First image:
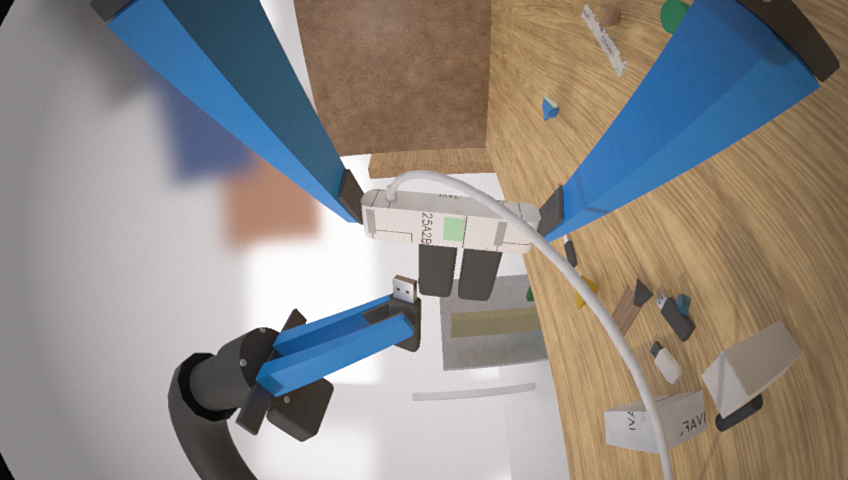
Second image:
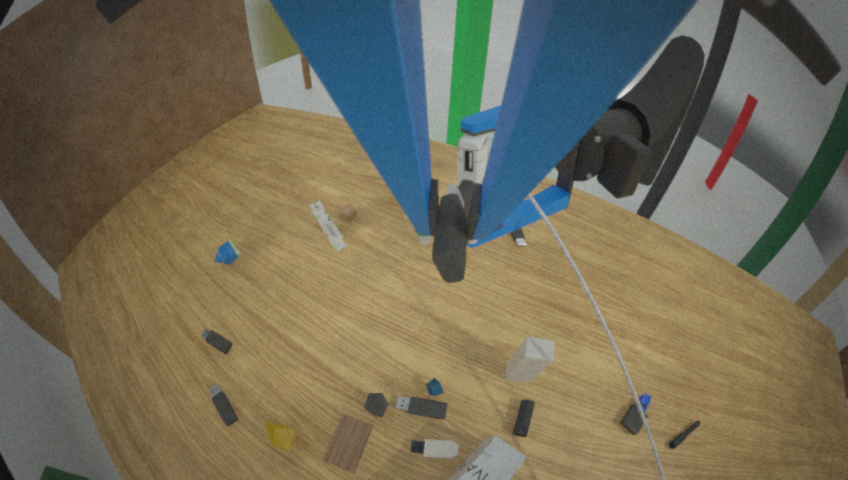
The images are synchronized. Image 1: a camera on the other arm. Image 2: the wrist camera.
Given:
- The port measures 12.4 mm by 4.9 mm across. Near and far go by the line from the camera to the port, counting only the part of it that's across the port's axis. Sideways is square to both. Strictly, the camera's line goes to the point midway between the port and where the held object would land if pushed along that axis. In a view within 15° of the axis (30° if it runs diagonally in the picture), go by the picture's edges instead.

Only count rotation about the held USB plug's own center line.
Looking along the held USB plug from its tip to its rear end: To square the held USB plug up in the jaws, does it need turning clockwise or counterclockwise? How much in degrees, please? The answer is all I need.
Counterclockwise, 24°
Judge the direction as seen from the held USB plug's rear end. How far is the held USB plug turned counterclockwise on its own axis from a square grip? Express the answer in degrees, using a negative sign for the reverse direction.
24
